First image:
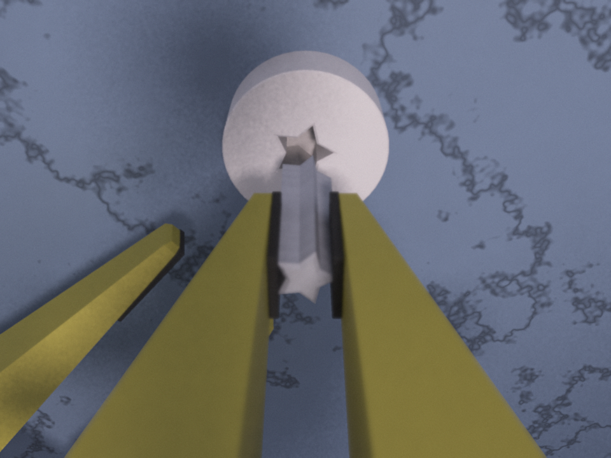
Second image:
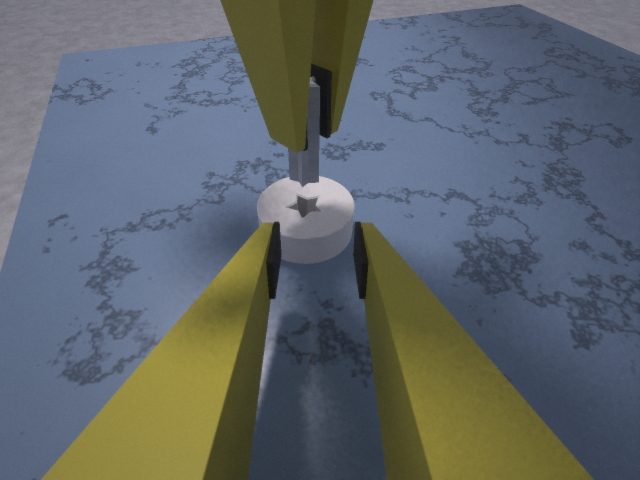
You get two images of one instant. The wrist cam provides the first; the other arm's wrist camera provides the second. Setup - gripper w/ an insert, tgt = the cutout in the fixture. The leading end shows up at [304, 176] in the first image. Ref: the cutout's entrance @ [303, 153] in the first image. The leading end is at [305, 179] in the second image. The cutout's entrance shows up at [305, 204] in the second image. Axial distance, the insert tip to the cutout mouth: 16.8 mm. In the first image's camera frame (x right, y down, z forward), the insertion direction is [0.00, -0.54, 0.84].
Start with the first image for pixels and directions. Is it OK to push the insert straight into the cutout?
Yes. It's lined up and straight, so guide it straight in.
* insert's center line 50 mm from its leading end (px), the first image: [304, 275]
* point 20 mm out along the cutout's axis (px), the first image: [302, 183]
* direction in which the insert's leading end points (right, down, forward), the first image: [0.00, -0.54, 0.84]
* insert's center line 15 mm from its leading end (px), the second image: [304, 155]
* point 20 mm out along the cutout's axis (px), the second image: [304, 175]
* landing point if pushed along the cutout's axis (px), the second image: [305, 204]
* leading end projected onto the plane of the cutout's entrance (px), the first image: [304, 152]
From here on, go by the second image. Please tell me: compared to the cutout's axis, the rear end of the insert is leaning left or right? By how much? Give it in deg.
0°
